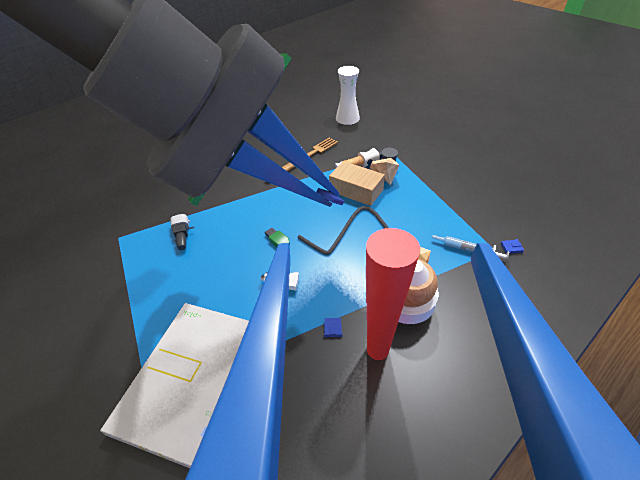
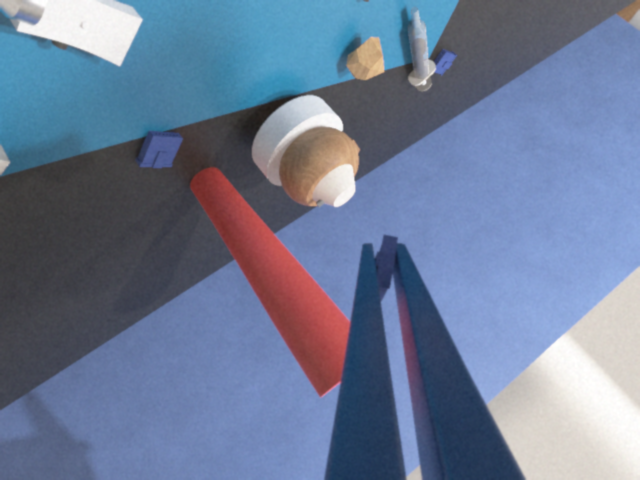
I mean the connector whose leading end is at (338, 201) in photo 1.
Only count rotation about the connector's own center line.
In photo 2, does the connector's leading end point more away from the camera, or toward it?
Away
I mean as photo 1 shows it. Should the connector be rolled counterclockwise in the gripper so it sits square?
No
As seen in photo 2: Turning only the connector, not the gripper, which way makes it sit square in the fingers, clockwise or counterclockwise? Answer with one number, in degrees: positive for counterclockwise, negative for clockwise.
+12.4
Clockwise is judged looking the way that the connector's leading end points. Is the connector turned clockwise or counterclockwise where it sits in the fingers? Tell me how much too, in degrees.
Clockwise, 12.4°
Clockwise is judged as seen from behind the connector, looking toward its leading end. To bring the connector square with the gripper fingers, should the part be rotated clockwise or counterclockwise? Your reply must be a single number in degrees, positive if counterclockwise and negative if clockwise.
+12.4
